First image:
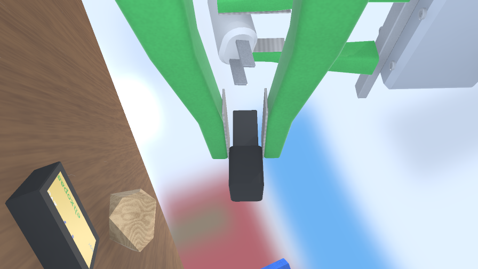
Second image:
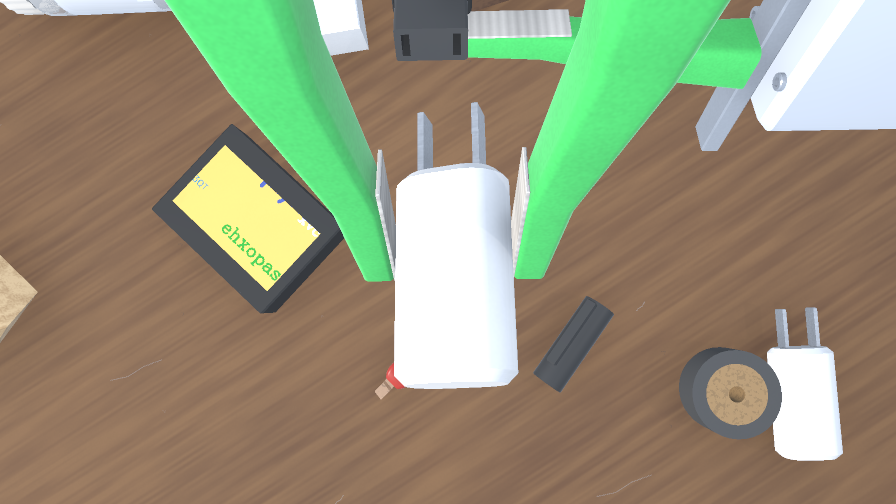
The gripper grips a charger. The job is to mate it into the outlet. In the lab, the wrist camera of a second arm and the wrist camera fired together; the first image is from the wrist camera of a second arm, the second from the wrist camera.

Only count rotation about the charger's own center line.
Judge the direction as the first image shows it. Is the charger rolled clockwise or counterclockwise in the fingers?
clockwise

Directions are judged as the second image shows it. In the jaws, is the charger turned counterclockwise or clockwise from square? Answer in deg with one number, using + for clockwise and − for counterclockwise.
-17

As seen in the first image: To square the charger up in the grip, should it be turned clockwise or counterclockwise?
counterclockwise
